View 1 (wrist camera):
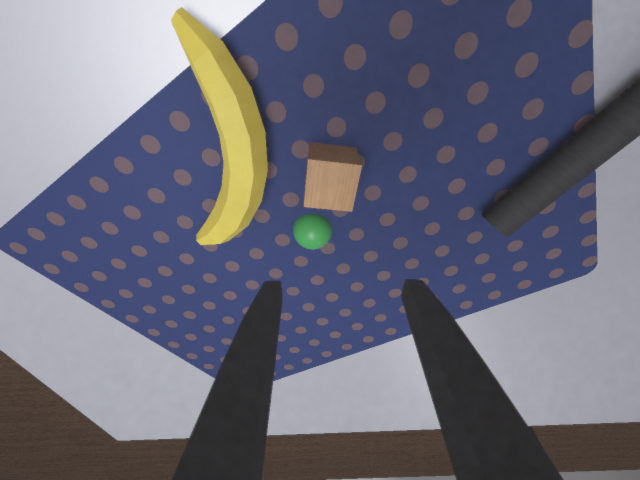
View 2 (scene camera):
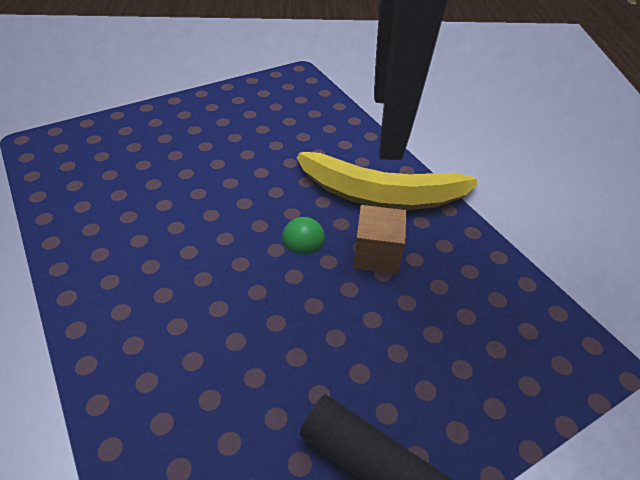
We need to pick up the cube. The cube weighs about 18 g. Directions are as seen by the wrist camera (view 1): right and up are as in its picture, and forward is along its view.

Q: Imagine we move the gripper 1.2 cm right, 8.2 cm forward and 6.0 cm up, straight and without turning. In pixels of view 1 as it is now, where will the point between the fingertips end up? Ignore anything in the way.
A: (350, 181)

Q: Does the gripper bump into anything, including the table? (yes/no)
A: yes

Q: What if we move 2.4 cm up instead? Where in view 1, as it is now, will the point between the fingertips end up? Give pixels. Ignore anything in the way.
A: (342, 228)

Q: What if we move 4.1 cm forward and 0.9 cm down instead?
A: (337, 290)
